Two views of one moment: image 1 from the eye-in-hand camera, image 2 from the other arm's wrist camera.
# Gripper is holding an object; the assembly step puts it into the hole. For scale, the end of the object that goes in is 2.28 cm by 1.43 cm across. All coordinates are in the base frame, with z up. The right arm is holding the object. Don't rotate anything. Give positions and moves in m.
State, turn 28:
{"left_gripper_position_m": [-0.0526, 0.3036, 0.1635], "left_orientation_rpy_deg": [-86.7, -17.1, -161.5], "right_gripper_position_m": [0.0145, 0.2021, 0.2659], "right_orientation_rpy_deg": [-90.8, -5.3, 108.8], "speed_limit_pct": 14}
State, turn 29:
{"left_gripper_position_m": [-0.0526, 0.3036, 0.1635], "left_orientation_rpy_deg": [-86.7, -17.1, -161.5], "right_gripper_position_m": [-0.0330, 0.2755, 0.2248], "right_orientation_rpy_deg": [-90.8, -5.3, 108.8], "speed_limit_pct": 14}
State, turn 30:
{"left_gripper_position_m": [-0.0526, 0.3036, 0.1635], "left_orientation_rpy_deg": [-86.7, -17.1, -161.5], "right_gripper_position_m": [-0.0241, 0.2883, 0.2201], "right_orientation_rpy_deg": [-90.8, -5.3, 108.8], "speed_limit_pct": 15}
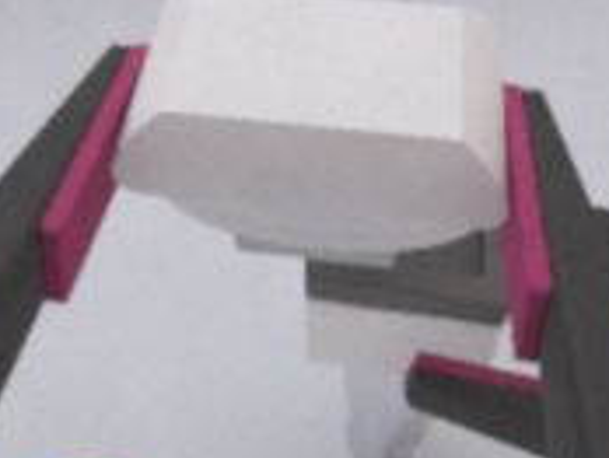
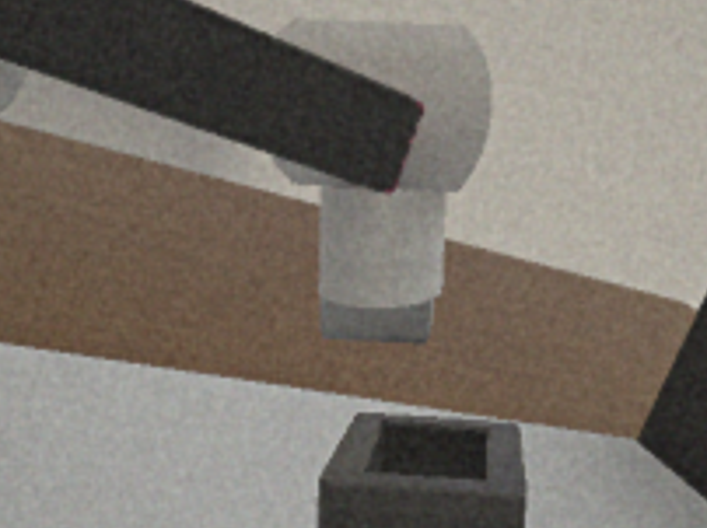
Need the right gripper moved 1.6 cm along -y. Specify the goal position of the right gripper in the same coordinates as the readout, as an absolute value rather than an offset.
[-0.0241, 0.2723, 0.2201]

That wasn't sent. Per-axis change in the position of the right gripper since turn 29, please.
[0.0089, 0.0128, -0.0047]
